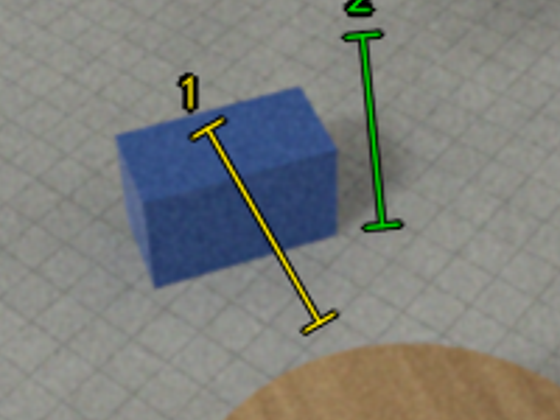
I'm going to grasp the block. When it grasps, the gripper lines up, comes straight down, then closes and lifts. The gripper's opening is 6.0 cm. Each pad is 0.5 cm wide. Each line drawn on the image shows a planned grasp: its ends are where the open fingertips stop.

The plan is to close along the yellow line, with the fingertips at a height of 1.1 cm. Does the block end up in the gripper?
Yes.
